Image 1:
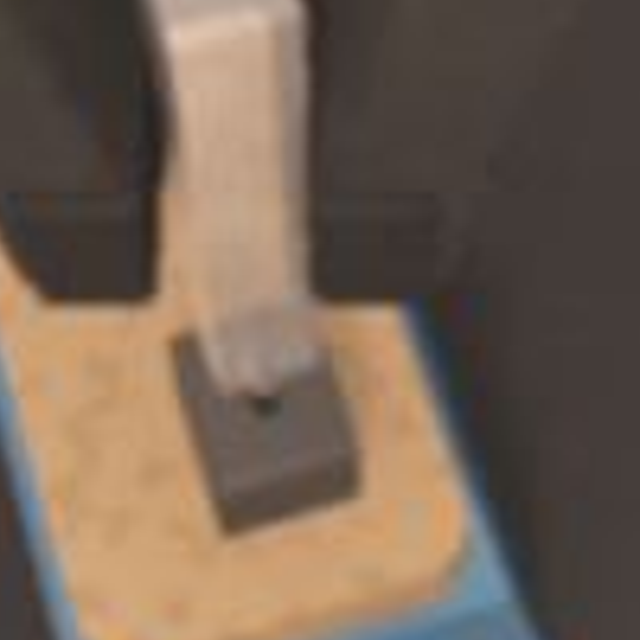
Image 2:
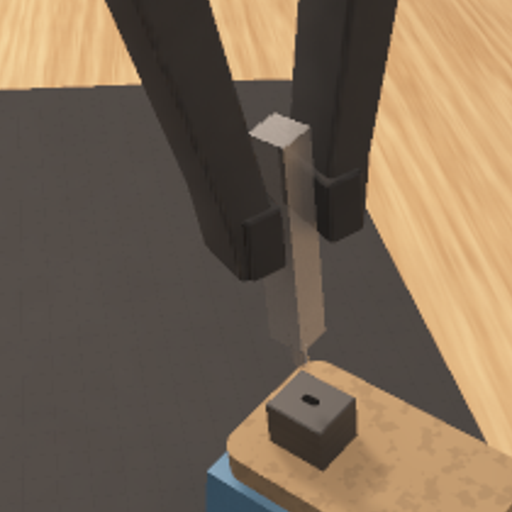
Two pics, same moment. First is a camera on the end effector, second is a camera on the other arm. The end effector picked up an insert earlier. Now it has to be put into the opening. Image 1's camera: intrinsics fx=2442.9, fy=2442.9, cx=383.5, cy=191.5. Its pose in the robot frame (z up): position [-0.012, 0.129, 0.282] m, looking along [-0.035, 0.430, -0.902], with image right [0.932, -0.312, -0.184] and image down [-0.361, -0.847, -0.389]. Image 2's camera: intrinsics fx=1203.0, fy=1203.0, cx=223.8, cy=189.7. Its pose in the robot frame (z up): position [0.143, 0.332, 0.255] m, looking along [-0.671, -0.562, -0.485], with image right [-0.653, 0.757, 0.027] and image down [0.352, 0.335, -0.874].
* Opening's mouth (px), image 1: [261, 391]
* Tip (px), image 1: [259, 375]
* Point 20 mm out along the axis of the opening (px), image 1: [250, 298]
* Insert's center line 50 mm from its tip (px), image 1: [227, 83]
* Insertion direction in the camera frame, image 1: [0.00, 0.45, 0.89]
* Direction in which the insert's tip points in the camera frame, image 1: [0.00, 0.45, 0.89]
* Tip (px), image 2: [300, 363]
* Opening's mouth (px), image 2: [310, 400]
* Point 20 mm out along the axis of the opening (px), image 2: [305, 337]
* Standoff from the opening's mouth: 10 mm
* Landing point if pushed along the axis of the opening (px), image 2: [302, 394]
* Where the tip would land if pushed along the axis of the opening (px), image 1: [264, 419]

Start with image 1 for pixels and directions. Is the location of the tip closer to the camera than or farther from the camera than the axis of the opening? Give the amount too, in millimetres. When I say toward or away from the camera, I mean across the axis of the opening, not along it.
Closer, 3 mm

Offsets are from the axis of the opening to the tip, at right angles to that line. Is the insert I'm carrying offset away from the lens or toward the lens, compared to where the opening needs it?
It's offset toward the lens.

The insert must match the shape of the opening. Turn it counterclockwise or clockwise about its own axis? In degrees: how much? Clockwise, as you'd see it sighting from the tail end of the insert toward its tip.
Can't tell exactly from this view: somewhere between 21° clockwise and 14° counterclockwise. I'd look again from closer, or from another side.

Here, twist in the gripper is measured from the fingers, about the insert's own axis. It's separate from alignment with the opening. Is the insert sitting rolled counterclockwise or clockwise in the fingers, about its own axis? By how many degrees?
Unclear from this view: somewhere between 4° counterclockwise and 39° counterclockwise. A closer look or another angle would help.

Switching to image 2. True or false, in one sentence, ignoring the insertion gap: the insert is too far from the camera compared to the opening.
True, it is too far from the camera.

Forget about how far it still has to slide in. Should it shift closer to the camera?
Yes
